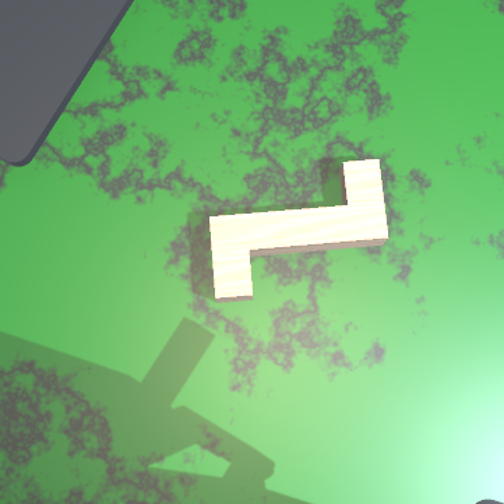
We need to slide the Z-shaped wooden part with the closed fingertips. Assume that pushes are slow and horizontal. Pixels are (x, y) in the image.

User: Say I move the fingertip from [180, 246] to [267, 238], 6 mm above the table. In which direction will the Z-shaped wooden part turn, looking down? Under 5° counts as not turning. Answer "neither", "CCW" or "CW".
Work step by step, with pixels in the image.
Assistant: In the image, it goes mostly right.
The center of mass is at [297, 231].
The push's line passes through the center of mass.
Pushing right, through the center of mass, slides it with almost no turn.
Answer: neither
